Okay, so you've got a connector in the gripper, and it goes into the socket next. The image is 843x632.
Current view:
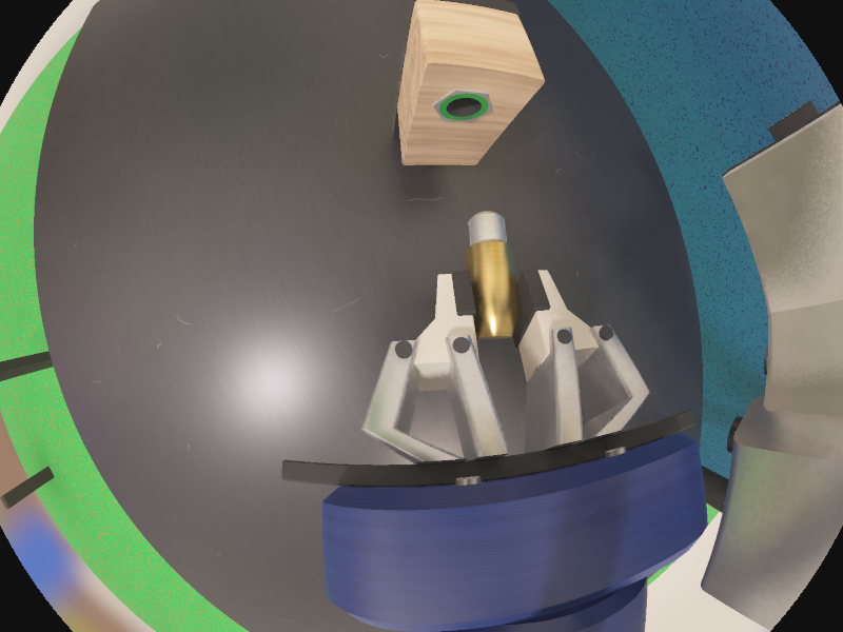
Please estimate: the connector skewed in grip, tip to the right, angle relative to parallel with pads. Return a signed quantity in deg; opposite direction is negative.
3
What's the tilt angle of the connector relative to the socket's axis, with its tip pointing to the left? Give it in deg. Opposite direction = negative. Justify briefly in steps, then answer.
Tip at (486, 217)
30 mm back along its center line: (492, 294)
If it were straight, that would be at (494, 296)
The difference has a component of 1.5 px to the left
At about 2.75 px/mm, that's 1.5 / 2.75 = 0.5 mm
Its back end leans asin(0.5 / 30) = 1° that way, so its tip points to the right
Answer: -1
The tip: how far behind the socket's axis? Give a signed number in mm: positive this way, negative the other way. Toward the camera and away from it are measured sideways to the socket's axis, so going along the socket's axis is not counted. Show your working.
Tip at (486, 217), socket at (464, 107)
Gap along the axis ≈ 46.1 mm
Pushed straight in, it lands at (470, 115)
Its miss has a component of 8.6 px away from the viewer
Scale that way ≈ 1.29 px/mm
Offset = 8.6 / 1.29 = 6.7 mm
Answer: 6.7
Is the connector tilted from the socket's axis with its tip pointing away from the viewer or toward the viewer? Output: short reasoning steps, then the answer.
If it were straight, the connector would be seen about 77° from end-on
It's seen about 62° from end-on
Its back end leans 77 - 62 = 15° toward the viewer, so its tip points away from the viewer
Answer: away
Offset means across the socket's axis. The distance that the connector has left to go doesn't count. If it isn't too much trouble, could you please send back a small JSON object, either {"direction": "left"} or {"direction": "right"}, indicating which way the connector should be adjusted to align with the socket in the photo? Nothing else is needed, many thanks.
{"direction": "left"}
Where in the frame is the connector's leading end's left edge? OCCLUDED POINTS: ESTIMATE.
(473, 218)
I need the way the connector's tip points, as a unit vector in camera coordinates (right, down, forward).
[-0.01, -0.99, 0.16]
